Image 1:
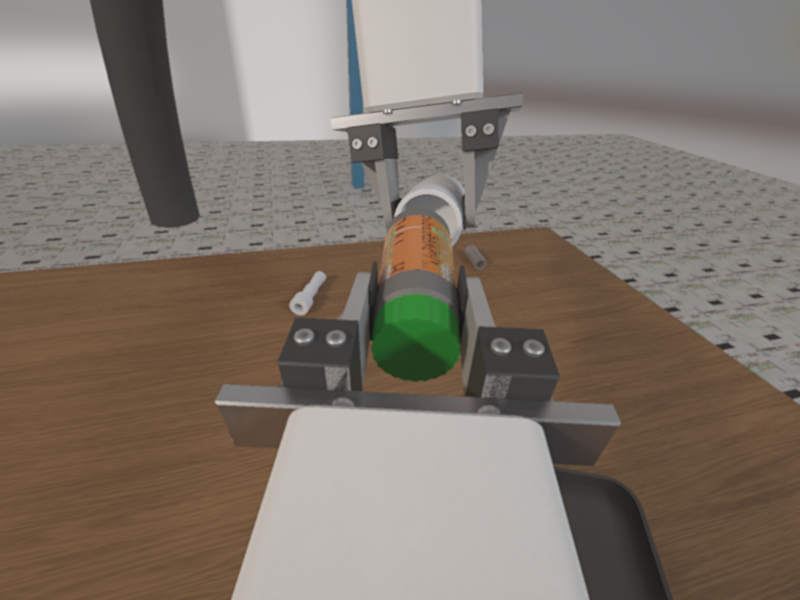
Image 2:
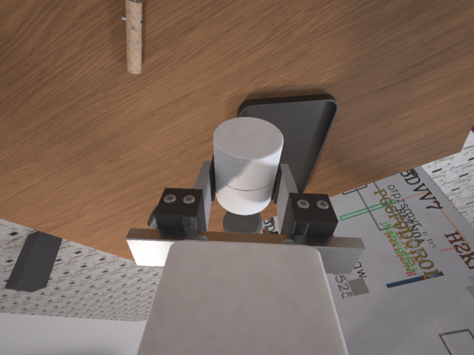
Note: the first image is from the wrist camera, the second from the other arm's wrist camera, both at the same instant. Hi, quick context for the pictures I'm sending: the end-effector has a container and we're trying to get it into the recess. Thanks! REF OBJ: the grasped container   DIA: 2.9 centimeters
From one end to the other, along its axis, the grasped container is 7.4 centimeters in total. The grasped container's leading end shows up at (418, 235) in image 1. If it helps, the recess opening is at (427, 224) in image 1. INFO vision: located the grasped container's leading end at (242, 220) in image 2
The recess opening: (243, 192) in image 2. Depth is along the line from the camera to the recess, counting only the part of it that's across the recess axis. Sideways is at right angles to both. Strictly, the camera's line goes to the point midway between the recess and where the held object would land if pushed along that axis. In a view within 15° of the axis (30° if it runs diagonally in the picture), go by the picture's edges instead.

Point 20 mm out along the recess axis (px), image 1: (420, 236)
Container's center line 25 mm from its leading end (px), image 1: (417, 265)
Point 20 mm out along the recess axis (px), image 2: (242, 210)
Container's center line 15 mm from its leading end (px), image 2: (243, 228)
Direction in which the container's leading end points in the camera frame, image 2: [-0.12, -0.55, -0.83]
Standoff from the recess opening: 28.1 mm
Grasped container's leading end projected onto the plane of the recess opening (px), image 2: (244, 196)
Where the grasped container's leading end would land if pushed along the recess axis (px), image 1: (427, 218)
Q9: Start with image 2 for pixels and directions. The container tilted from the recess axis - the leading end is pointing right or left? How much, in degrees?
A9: 8° left
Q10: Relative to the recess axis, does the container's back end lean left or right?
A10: Right
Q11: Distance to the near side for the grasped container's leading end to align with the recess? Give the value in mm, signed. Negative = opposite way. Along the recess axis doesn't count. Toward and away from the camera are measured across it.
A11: -3.1
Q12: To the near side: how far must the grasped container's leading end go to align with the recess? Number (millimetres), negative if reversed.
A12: -3.1
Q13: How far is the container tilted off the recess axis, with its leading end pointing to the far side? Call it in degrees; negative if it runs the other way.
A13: -12
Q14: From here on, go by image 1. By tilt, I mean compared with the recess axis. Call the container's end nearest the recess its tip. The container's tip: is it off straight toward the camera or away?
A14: Toward, by 5°.
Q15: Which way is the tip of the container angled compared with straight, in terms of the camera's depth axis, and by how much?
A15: Toward the camera, 5°
